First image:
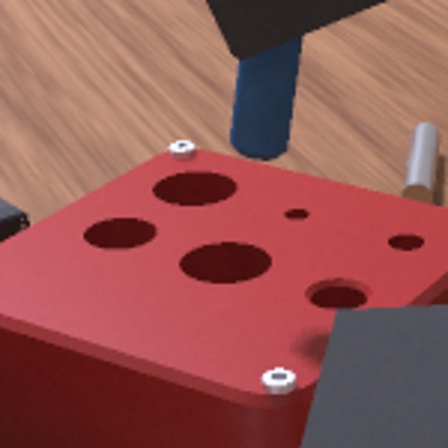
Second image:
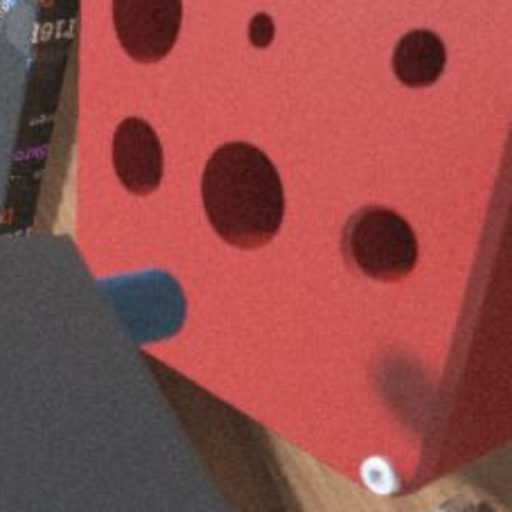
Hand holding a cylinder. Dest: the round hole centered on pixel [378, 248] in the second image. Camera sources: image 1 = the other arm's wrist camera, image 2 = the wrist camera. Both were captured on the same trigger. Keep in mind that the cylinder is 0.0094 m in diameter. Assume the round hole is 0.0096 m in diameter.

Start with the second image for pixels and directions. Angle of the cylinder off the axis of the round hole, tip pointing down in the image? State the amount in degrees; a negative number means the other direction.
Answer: 4

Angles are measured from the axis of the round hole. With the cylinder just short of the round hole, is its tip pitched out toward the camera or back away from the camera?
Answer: Back away from the camera

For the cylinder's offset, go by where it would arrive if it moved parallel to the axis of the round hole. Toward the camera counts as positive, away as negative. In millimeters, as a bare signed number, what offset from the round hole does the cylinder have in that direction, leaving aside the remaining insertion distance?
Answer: -12.7
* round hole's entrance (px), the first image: (338, 293)
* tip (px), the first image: (257, 153)
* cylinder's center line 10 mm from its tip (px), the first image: (265, 90)
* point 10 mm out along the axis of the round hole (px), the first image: (338, 238)
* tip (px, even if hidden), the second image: (165, 302)
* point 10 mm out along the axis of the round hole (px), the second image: (323, 268)
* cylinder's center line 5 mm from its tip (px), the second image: (138, 308)
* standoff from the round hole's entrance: 24.1 mm
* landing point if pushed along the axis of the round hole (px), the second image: (297, 257)
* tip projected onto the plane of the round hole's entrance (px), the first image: (263, 290)

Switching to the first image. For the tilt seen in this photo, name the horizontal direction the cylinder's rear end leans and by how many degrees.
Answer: Right, 10°

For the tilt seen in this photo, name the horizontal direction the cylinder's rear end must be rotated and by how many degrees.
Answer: Left, 10°
